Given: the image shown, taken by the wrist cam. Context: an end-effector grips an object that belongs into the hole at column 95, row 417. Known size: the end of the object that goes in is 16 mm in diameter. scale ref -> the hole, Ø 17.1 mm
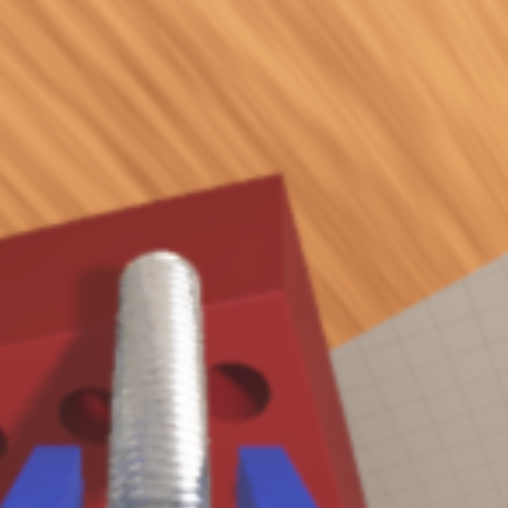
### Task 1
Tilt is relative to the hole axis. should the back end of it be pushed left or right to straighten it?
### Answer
left

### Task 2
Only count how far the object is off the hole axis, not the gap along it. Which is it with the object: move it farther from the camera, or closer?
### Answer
Move it farther from the camera, 40.5 mm.

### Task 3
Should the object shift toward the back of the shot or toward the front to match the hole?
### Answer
Toward the back

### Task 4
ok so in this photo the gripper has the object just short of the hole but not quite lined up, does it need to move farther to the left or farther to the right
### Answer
farther to the left

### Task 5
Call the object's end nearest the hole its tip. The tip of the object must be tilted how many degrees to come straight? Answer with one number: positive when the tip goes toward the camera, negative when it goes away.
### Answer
-3°
